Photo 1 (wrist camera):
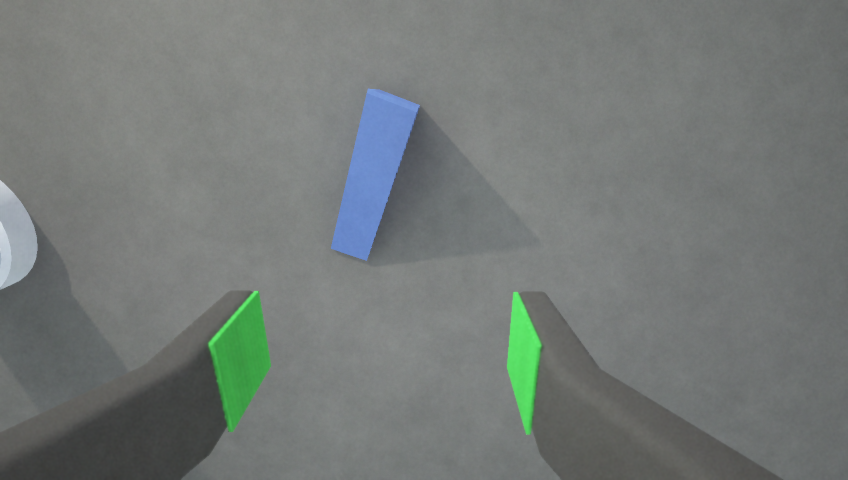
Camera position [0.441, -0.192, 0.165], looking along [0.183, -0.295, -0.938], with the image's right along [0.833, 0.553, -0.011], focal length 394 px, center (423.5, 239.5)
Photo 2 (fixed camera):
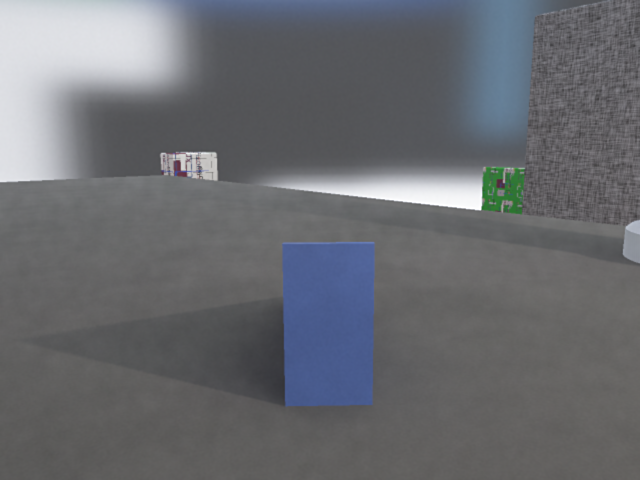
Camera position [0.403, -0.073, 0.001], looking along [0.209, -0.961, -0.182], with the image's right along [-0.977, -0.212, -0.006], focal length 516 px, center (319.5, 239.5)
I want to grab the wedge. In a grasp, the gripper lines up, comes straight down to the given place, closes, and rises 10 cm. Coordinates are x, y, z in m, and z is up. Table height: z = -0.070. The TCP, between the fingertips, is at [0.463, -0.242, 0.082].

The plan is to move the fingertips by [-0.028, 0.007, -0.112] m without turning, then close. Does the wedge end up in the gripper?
No.

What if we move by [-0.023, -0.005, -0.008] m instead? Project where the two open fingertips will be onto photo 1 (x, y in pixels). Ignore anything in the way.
[186, 284] and [419, 285]

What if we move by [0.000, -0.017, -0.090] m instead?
[323, 248] and [451, 248]

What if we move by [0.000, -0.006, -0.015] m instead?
[276, 315] and [486, 316]

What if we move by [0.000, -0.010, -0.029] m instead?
[287, 301] and [472, 301]
